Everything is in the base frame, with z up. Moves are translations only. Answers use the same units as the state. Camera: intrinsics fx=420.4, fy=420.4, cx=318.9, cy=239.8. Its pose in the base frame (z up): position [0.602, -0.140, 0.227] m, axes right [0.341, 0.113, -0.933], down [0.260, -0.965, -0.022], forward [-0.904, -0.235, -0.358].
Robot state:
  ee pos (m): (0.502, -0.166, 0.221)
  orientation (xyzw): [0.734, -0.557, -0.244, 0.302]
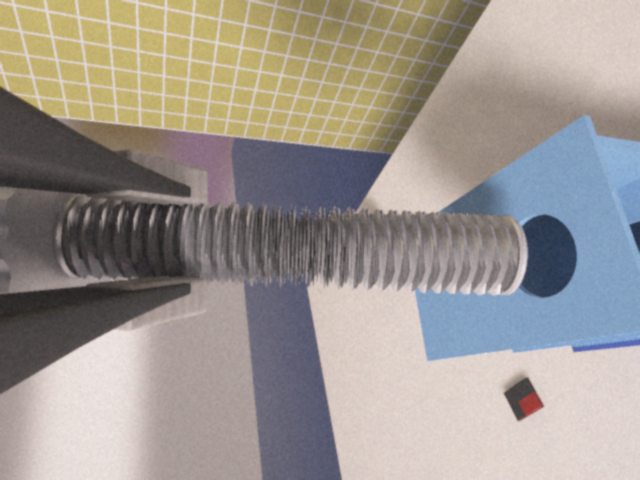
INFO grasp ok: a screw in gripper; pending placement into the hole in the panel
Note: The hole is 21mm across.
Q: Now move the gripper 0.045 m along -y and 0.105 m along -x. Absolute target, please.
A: (0.397, -0.211, 0.221)
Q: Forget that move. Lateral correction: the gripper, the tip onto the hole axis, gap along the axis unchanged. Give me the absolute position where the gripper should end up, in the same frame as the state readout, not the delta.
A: (0.502, -0.166, 0.221)
